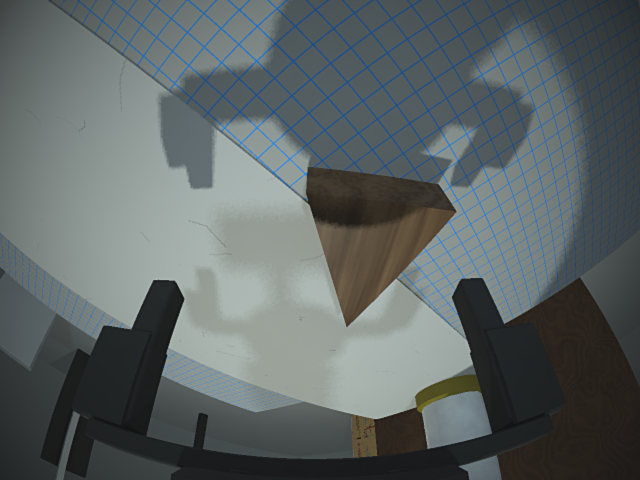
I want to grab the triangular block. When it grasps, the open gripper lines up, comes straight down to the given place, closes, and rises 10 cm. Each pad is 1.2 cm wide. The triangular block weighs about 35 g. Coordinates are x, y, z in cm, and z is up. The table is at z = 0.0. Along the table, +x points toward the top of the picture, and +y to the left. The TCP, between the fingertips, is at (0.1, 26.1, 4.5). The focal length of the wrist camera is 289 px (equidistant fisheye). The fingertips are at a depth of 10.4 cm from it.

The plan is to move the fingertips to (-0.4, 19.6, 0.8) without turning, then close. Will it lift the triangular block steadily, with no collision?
No

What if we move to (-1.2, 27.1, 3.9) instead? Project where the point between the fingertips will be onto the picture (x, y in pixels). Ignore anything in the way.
(293, 300)

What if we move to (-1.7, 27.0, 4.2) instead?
(294, 313)

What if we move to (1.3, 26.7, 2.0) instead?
(301, 222)
